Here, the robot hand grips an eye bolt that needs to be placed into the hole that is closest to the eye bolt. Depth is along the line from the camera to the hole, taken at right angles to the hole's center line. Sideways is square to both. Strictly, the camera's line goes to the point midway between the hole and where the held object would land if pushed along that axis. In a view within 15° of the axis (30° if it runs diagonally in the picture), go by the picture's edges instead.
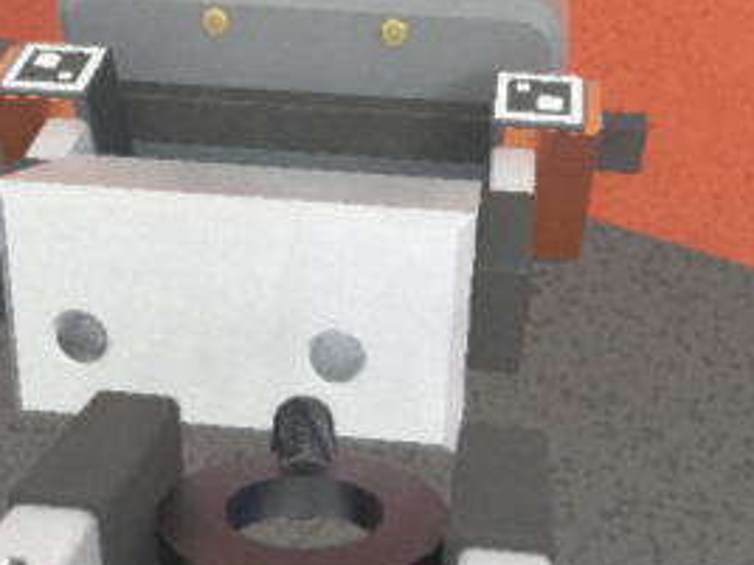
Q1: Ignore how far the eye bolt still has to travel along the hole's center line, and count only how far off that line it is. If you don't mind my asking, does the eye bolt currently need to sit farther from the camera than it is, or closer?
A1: farther
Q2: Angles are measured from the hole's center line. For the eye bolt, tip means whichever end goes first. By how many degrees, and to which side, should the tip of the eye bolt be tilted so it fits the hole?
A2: 10° to the right
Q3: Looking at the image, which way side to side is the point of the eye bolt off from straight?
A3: Left
